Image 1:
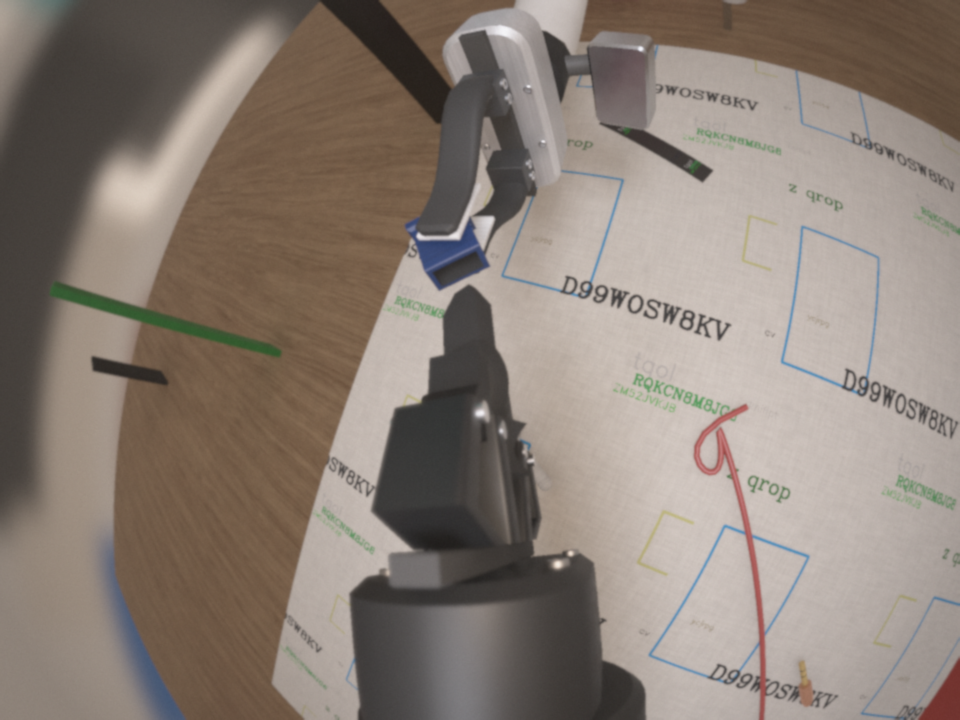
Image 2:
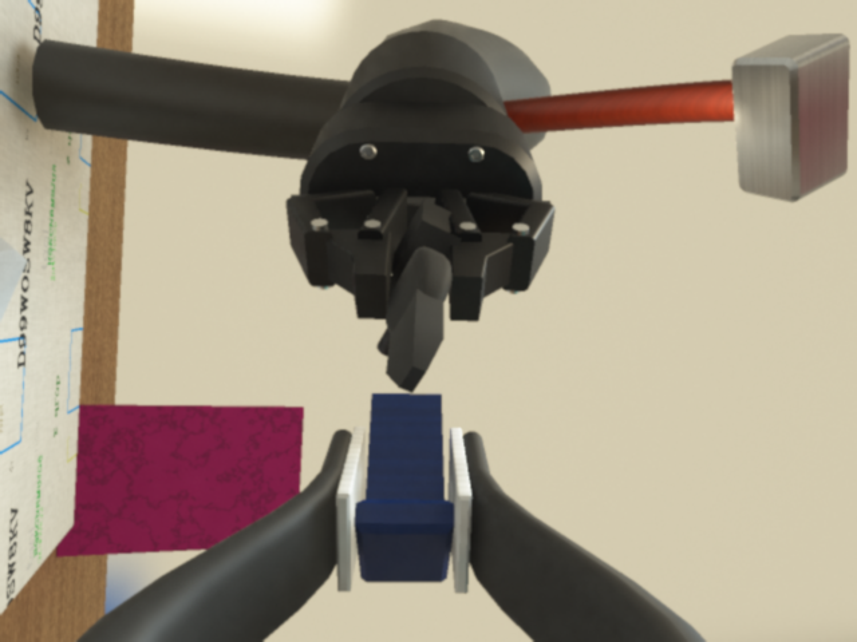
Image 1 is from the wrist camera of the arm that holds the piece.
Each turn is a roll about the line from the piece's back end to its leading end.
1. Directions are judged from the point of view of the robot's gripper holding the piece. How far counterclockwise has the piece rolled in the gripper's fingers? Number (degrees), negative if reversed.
25.7
